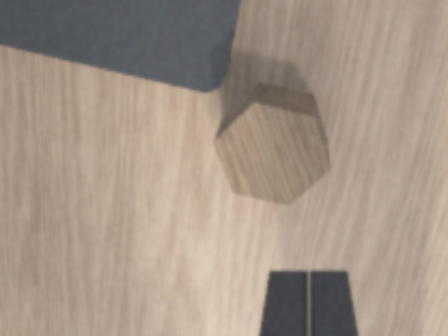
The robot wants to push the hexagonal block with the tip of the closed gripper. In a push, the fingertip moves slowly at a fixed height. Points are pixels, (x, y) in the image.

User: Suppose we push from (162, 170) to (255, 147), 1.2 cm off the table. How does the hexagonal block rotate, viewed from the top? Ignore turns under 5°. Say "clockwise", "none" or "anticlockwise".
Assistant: none
